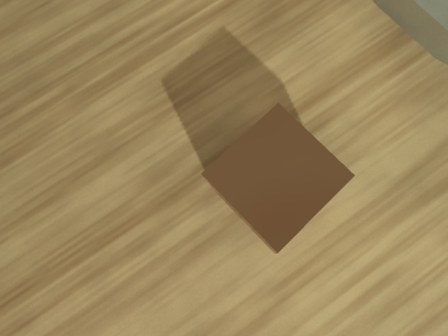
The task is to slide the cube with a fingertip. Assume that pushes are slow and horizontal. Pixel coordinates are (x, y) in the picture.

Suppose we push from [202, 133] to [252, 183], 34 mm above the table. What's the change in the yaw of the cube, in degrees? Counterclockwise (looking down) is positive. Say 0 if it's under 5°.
33
